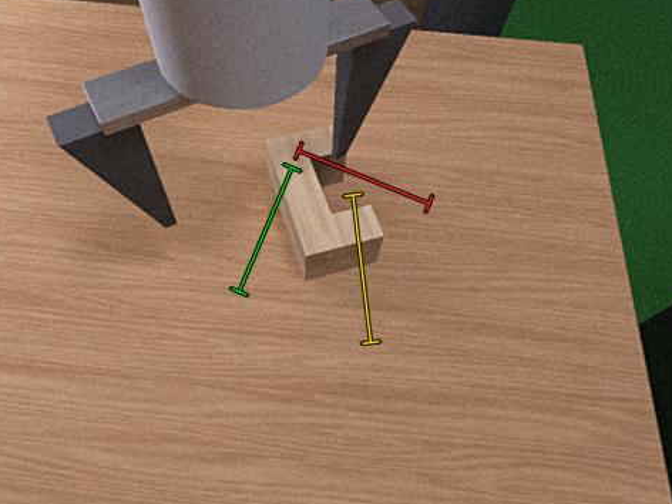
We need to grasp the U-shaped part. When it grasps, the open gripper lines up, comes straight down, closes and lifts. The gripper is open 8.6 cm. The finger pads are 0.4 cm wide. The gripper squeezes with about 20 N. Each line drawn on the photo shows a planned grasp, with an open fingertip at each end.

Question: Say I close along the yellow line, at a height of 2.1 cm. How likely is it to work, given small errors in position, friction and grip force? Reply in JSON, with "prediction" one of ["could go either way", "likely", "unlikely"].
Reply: {"prediction": "likely"}
